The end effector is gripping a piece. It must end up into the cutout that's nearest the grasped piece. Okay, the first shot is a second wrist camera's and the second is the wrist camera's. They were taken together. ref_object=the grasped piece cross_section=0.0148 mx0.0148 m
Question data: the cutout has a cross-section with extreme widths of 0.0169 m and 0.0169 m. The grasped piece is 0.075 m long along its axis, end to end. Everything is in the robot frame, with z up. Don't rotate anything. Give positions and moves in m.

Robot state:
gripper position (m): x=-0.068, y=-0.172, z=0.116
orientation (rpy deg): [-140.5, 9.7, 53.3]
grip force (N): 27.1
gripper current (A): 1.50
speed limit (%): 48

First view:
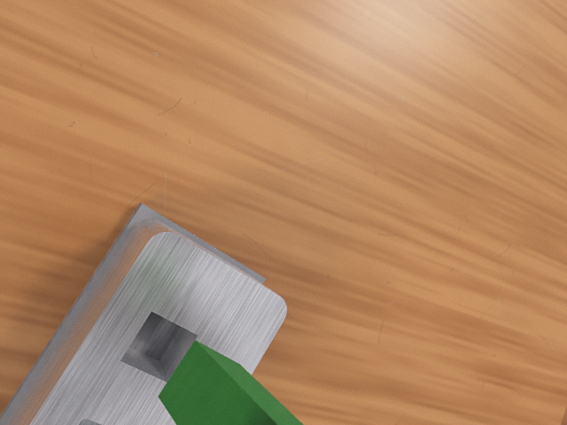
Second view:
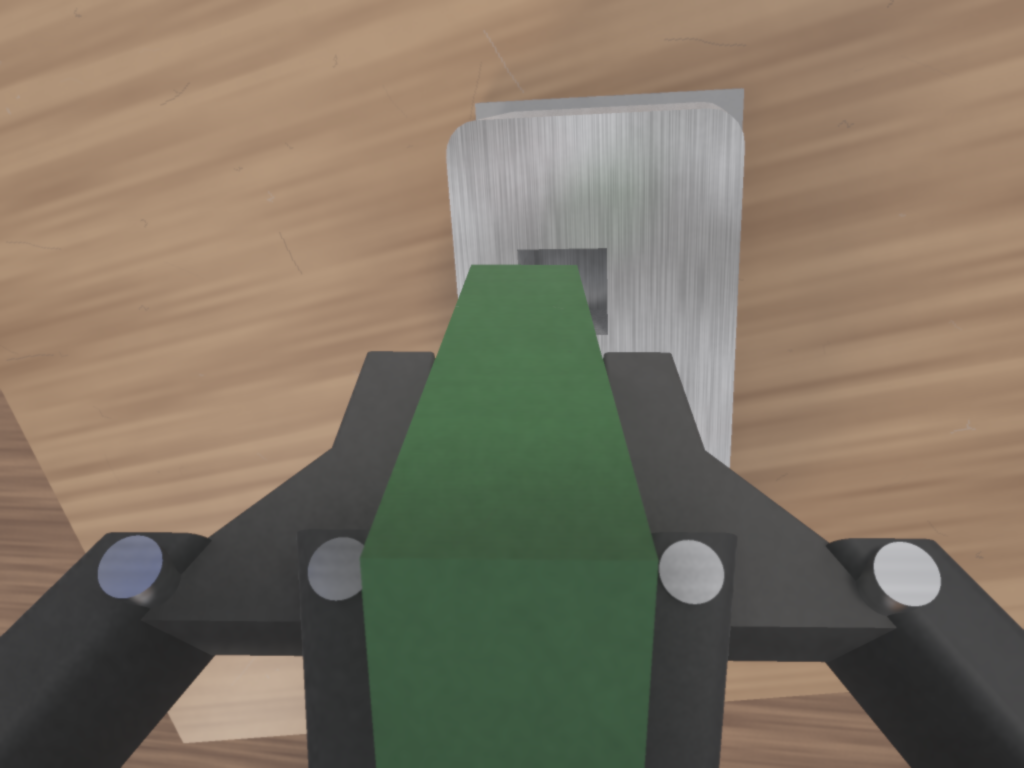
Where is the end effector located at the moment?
x=-0.068, y=-0.172, z=0.116
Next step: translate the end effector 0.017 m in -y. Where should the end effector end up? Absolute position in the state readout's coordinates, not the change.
x=-0.068, y=-0.189, z=0.116
